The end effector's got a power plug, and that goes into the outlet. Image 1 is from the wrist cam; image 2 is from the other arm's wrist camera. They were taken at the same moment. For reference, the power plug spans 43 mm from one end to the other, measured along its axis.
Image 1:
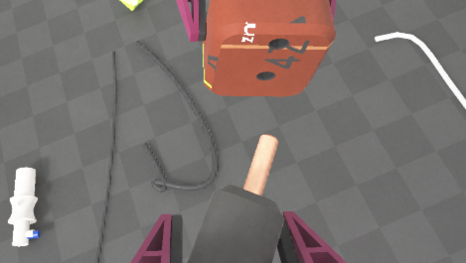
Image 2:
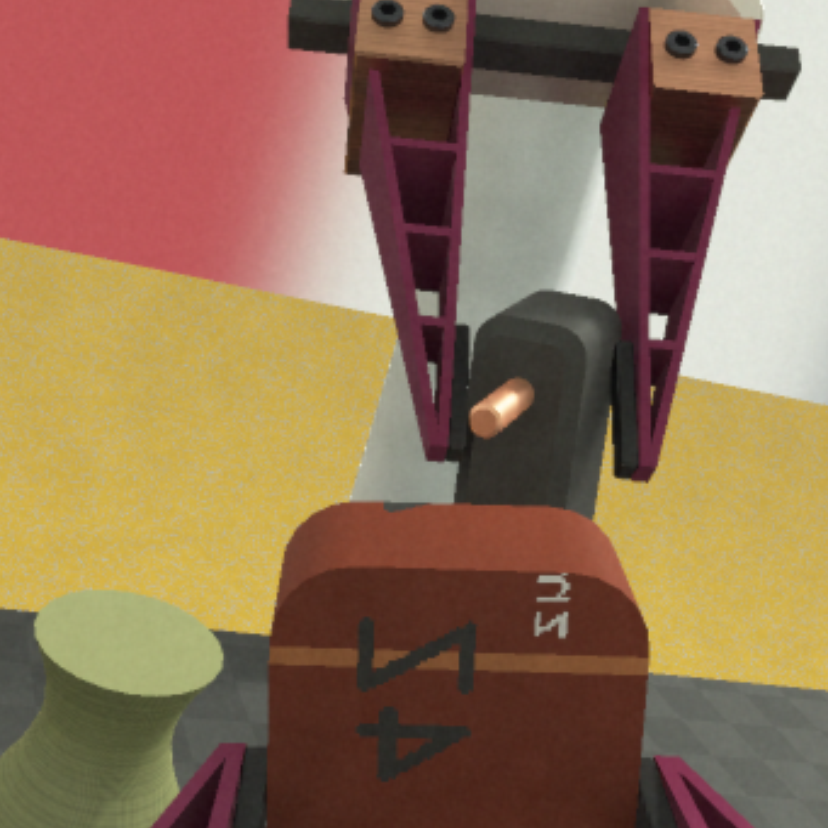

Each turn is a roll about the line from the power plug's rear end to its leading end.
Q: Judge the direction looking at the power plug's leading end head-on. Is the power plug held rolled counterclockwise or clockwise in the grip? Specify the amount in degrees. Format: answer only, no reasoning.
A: 0°
